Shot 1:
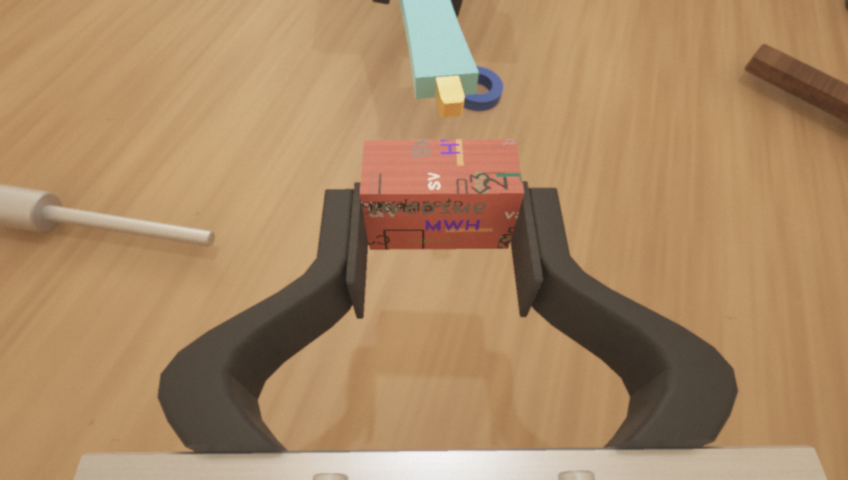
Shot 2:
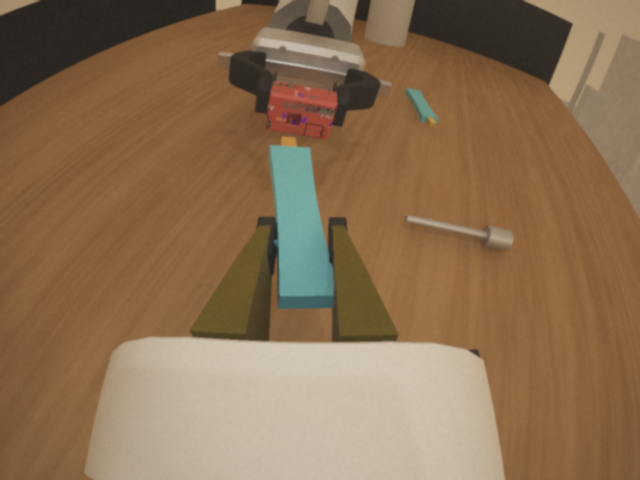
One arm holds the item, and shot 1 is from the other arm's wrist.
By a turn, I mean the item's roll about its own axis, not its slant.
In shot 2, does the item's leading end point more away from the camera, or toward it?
Away

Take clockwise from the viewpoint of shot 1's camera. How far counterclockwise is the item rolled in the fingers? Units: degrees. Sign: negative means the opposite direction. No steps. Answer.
10
